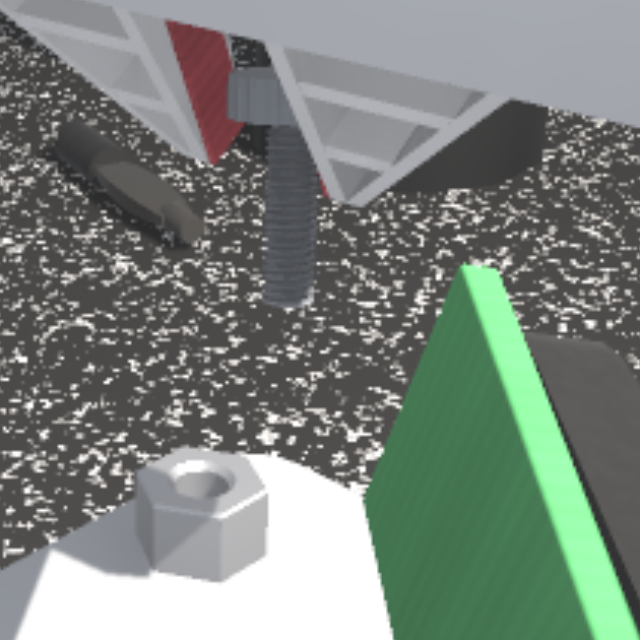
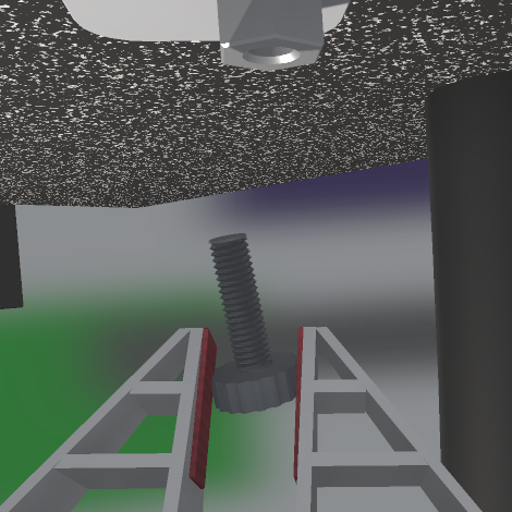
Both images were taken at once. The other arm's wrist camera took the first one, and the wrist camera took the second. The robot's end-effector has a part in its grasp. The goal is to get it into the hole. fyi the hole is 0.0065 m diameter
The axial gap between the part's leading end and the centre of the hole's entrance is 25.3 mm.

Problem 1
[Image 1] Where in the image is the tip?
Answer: (287, 301)
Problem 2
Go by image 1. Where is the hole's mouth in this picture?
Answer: (201, 479)
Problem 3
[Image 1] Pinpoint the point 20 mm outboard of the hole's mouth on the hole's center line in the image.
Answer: (203, 333)
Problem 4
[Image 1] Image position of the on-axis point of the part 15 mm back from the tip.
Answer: (292, 168)
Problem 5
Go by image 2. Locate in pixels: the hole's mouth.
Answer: (271, 55)
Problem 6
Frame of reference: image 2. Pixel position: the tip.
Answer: (227, 237)
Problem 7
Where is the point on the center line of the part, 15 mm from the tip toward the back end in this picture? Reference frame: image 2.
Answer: (247, 332)
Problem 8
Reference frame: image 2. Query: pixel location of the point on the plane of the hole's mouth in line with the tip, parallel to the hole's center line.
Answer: (214, 66)
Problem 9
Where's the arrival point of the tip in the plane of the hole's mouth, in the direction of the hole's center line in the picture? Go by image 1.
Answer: (278, 490)
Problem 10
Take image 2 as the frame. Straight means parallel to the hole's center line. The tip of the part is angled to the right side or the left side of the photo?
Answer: It is angled to the left side.
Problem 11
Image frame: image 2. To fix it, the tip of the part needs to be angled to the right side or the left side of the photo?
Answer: It needs to be angled to the right side.
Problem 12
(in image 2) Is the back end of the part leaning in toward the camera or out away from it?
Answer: away
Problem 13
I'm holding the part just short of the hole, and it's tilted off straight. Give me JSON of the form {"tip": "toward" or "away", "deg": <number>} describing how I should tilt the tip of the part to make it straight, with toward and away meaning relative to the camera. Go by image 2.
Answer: {"tip": "away", "deg": 9}
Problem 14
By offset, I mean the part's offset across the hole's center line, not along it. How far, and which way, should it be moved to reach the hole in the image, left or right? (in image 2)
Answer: 8.3 mm right
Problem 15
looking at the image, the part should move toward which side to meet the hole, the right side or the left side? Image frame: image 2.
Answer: the right side
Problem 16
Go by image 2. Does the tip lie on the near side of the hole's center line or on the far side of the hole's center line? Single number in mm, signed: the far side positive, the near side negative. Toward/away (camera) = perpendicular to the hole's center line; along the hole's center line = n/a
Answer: 4.4
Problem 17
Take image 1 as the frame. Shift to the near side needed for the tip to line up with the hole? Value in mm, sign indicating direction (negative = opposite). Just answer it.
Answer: -1.7
